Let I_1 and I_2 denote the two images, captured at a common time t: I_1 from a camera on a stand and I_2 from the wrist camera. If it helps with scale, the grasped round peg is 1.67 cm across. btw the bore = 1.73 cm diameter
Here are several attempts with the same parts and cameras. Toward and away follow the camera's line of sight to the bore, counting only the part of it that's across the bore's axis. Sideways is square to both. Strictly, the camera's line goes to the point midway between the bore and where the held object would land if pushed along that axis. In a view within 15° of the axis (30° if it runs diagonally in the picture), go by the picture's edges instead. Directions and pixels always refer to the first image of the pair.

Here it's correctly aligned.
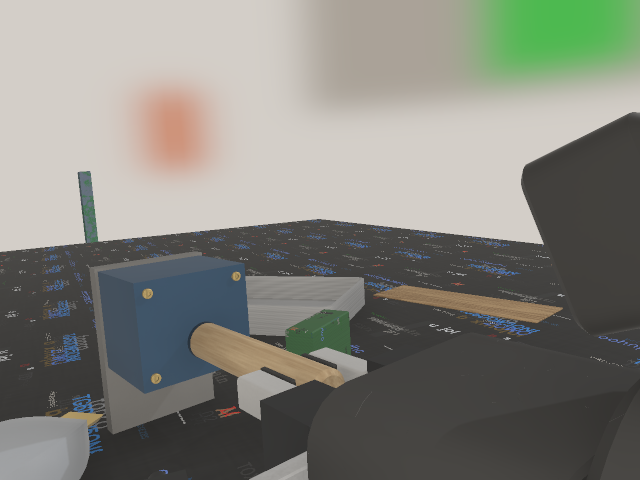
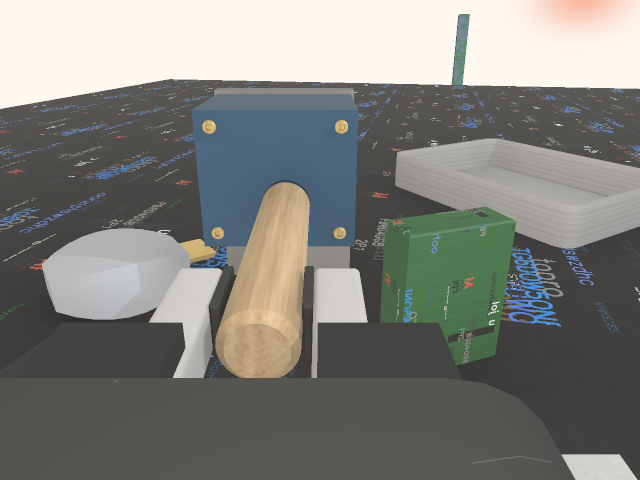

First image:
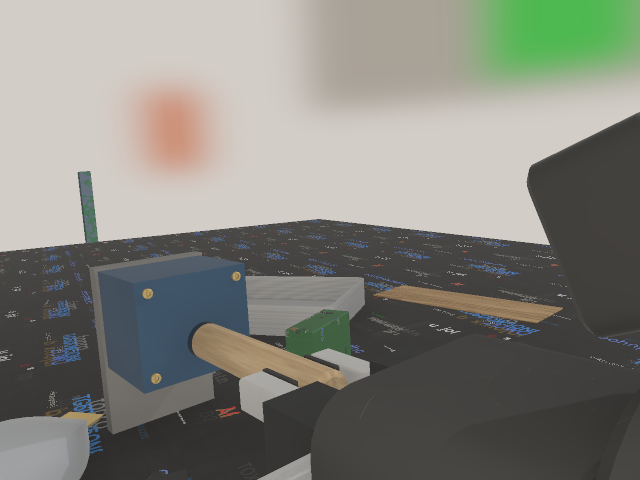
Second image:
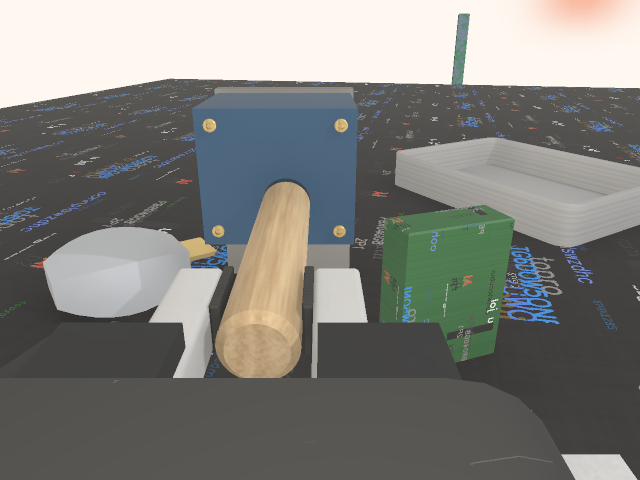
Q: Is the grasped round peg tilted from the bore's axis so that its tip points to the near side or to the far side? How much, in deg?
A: 0 deg
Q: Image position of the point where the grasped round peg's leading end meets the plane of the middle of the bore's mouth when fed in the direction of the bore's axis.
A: (204, 339)
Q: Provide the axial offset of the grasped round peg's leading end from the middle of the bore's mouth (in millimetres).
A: 1.4 mm

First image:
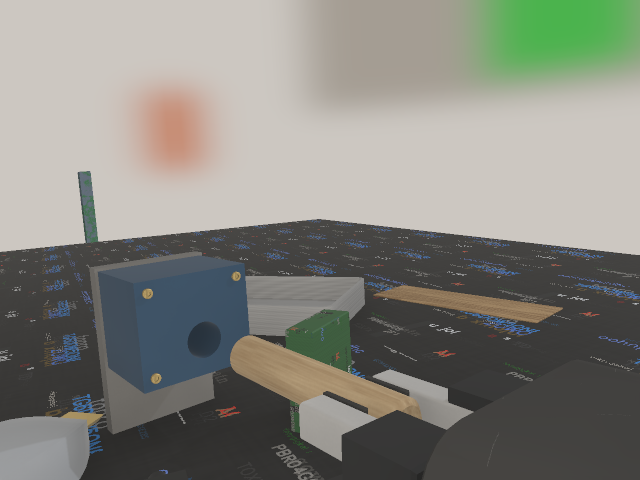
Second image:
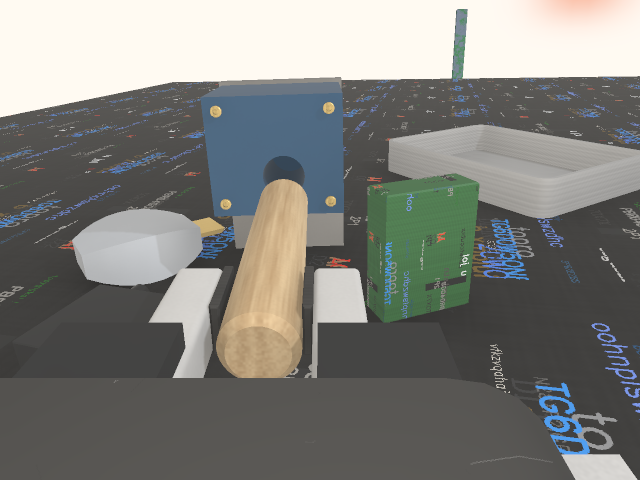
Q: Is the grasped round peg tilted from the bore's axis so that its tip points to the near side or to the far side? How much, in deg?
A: near side, 1 deg
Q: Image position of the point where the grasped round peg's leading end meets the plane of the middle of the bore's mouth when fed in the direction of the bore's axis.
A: (208, 338)
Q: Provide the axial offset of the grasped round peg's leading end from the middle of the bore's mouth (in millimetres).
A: 31.5 mm
